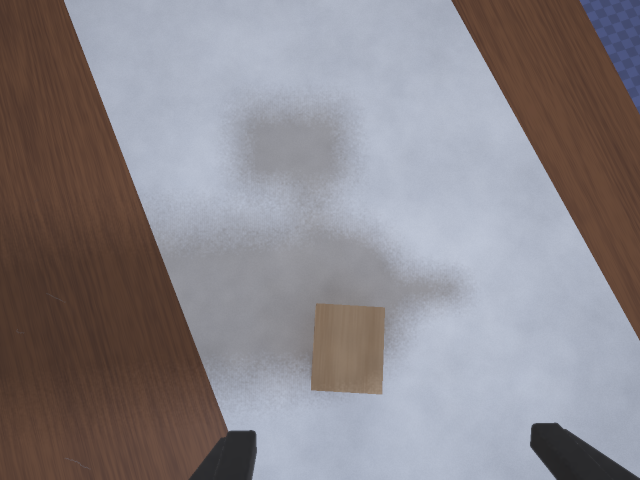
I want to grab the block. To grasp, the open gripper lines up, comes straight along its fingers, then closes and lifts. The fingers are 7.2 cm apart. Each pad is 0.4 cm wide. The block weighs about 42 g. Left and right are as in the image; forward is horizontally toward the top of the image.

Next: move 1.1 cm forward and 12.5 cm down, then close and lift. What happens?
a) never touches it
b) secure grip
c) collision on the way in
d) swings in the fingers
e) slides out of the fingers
b
